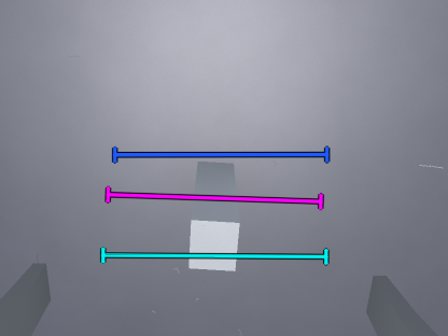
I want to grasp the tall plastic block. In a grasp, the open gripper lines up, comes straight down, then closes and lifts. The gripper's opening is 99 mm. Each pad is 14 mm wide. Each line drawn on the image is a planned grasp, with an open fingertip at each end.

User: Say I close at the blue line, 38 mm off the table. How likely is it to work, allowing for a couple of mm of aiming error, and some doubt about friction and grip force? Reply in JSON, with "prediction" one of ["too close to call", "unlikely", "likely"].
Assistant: {"prediction": "unlikely"}
